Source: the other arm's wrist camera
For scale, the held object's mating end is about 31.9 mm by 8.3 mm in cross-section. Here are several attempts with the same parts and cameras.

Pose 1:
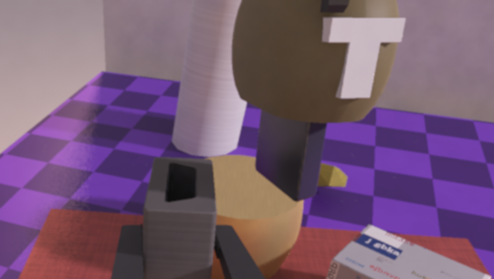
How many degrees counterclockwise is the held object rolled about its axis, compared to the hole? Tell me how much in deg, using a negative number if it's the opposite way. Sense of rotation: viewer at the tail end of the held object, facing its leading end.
15

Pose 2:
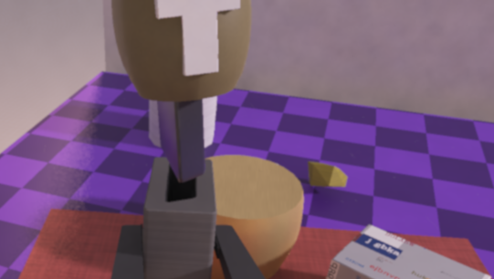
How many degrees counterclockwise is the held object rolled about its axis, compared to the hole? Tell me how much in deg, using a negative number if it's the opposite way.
13
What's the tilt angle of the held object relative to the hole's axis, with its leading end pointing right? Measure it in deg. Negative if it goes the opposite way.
6

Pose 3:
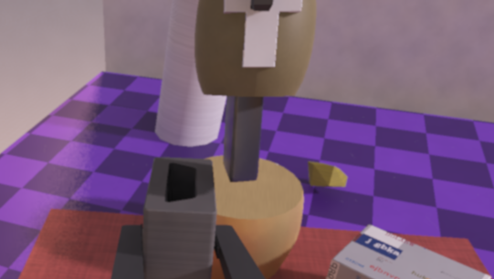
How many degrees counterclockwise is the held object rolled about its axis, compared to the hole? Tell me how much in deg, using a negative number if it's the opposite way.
0
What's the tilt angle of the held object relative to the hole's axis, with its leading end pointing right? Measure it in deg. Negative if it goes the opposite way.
2

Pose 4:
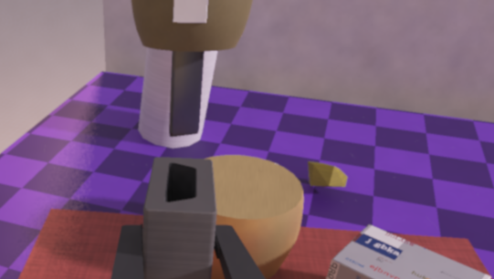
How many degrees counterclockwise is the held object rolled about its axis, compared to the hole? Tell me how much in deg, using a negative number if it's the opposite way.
0
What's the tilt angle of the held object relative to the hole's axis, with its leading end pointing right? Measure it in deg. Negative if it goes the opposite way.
0

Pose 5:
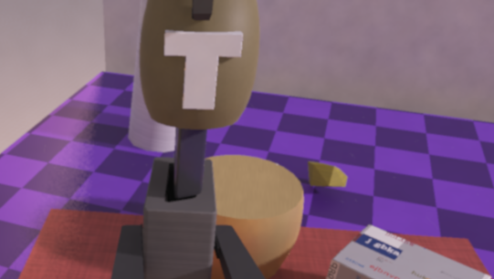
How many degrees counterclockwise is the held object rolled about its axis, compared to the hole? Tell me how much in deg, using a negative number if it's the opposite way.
2
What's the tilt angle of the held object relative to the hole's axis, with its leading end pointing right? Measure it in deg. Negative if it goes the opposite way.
-1

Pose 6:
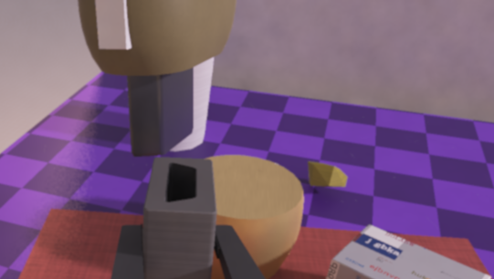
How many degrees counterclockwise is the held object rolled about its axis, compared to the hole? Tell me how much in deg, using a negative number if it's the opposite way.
-21
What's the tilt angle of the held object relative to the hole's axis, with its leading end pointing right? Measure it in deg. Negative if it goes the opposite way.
3

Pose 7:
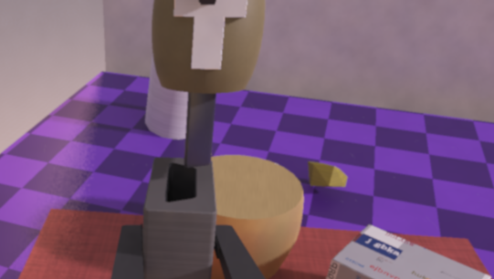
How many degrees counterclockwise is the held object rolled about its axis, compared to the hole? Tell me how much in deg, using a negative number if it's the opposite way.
0
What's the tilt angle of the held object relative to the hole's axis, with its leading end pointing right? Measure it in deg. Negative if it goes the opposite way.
0

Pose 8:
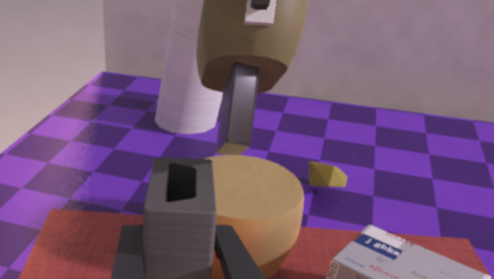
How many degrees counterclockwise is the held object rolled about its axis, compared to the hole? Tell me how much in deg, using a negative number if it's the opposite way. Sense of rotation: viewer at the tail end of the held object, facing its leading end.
1
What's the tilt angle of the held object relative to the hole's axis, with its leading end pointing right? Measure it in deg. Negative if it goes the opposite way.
-2
